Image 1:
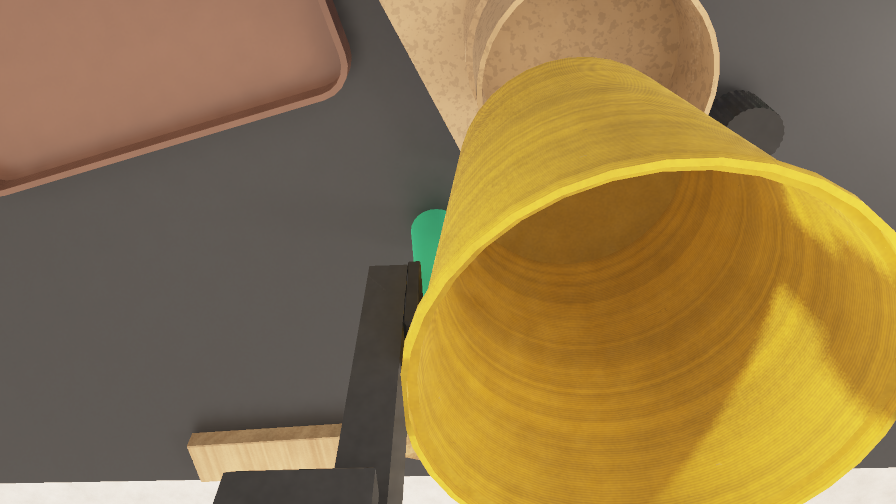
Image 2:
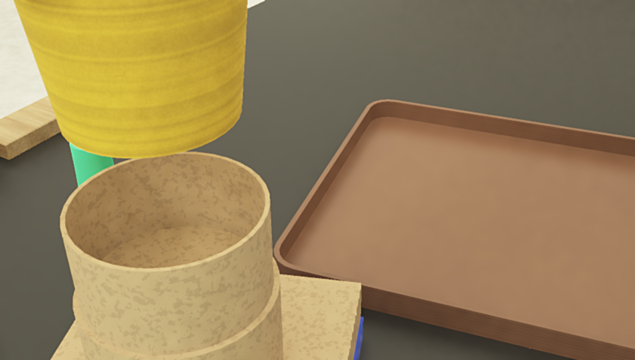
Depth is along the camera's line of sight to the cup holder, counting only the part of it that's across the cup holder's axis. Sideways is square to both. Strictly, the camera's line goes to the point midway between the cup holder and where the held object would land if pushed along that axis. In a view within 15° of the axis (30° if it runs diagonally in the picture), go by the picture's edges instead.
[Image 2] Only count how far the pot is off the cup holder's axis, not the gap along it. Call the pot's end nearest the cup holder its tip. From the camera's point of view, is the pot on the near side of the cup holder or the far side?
The far side.
